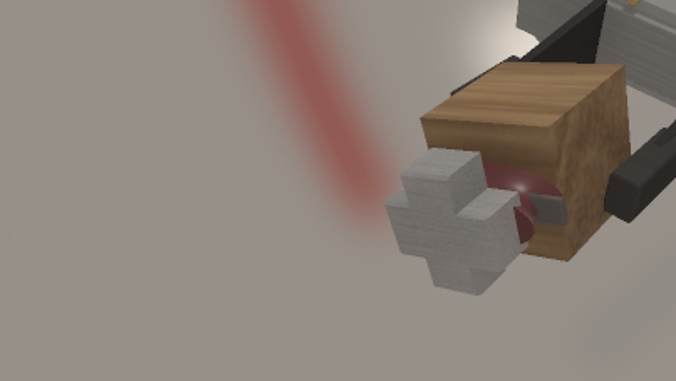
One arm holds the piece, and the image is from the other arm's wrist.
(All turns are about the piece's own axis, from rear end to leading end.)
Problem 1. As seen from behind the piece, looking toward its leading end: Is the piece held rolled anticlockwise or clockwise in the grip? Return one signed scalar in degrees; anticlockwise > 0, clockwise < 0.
-20
